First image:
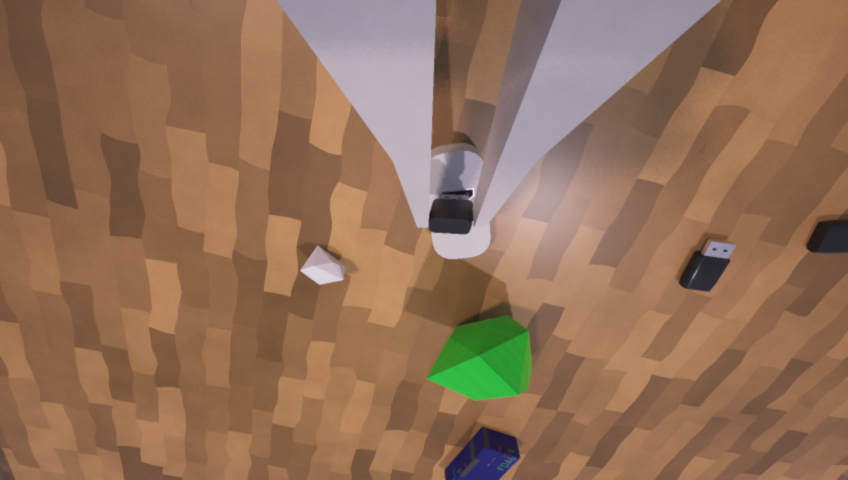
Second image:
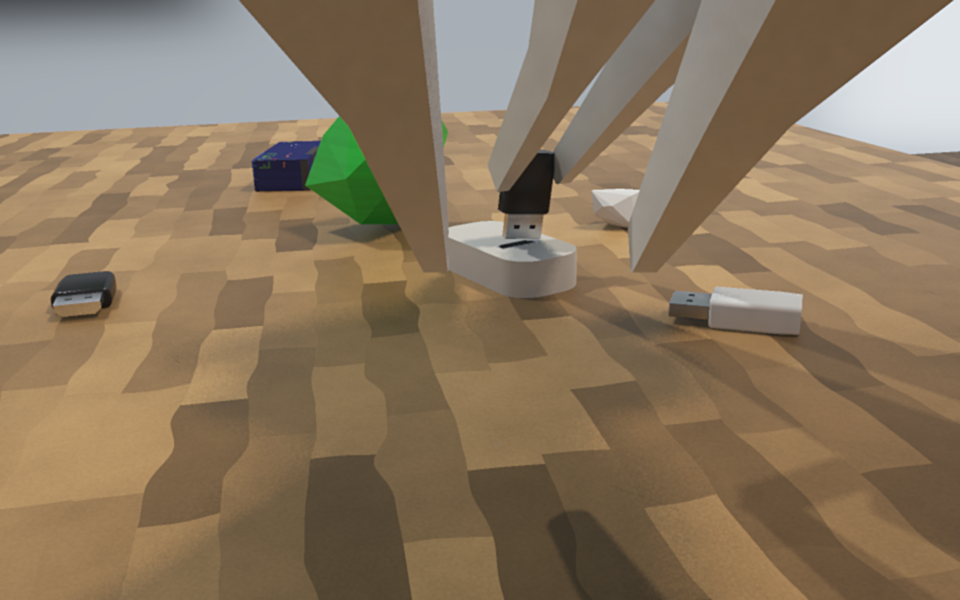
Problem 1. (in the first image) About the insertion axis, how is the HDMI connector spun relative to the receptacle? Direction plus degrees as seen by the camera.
CW 8°

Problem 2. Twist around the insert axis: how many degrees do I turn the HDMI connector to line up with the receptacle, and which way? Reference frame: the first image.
8°, counterclockwise

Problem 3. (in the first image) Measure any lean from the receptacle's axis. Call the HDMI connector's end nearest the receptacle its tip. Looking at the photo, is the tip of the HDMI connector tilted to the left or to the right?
To the right.

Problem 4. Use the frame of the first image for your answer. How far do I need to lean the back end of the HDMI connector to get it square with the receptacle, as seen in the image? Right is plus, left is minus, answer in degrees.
7°

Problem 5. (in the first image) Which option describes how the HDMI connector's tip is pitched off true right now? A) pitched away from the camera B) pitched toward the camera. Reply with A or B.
A

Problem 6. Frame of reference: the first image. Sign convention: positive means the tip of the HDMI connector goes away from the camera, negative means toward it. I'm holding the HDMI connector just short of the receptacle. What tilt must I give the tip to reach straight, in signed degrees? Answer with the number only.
-4

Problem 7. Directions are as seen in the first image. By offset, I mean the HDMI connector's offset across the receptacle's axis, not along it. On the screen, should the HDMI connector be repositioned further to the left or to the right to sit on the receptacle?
It should be repositioned further to the right.

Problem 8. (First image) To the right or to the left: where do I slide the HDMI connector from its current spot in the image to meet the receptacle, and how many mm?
To the right, 2.2 mm

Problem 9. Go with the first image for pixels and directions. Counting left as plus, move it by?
-2.2 mm
